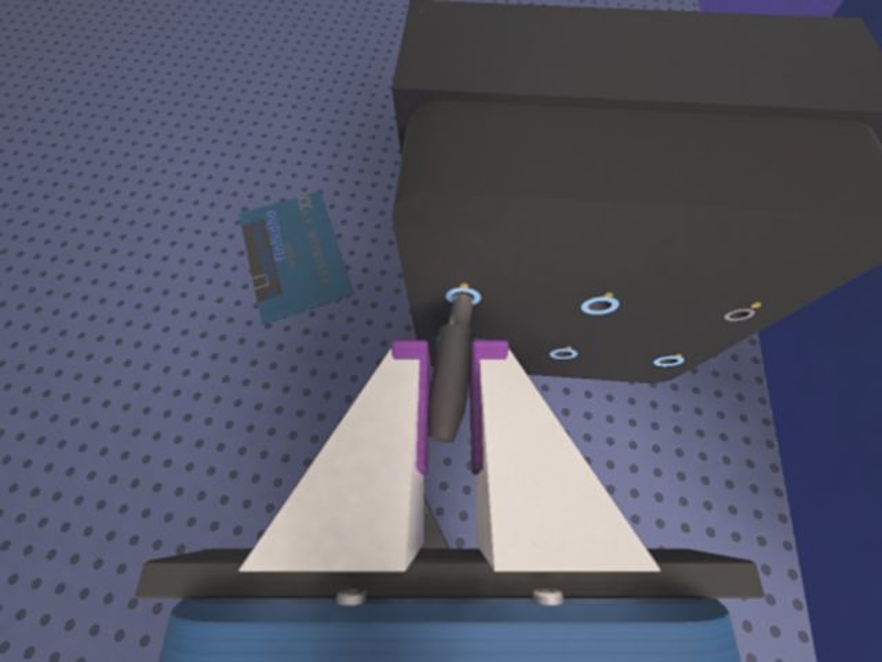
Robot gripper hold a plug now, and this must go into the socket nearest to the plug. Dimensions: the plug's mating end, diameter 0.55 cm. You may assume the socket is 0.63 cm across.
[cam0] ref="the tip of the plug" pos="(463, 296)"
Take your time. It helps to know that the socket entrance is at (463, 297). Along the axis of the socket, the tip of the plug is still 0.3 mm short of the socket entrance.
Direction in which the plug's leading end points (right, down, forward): [0.15, -0.89, 0.43]
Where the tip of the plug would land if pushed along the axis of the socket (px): (463, 295)

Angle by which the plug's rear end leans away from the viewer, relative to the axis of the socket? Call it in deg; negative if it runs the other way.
-2

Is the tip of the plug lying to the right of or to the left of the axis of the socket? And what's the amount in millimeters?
0 mm

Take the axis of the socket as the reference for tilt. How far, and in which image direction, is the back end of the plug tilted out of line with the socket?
4° to the left

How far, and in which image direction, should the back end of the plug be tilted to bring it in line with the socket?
4° to the right
